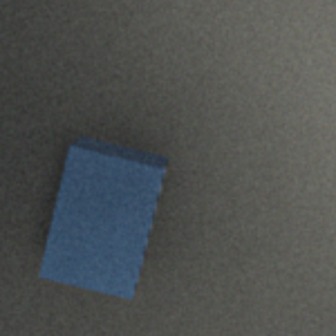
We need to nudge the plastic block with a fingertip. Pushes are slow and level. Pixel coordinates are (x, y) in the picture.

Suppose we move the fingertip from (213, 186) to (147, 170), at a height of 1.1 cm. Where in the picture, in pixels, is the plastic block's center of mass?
(105, 215)

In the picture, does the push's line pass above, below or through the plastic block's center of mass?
Above it

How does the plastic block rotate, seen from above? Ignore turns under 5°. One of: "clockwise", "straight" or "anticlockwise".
anticlockwise
